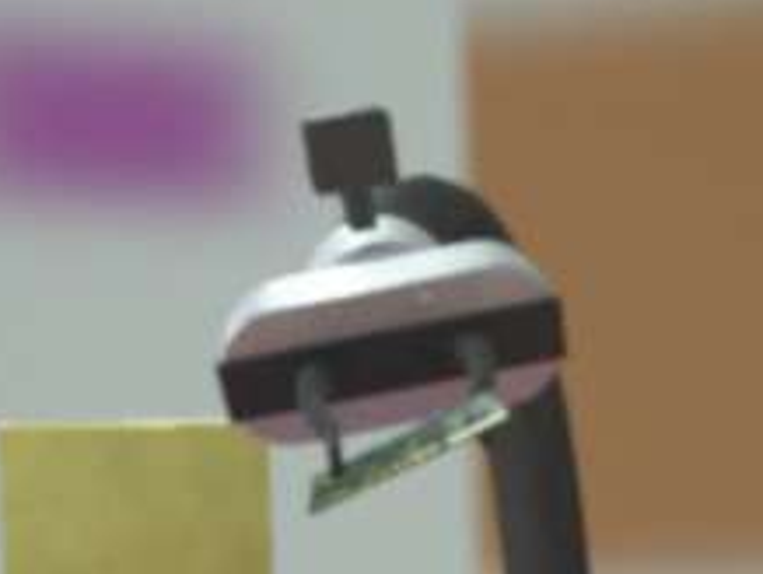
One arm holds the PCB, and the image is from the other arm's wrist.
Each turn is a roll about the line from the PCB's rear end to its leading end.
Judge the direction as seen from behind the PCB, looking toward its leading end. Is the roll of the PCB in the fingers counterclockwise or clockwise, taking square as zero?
Clockwise
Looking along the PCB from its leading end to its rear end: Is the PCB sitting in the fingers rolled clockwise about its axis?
No
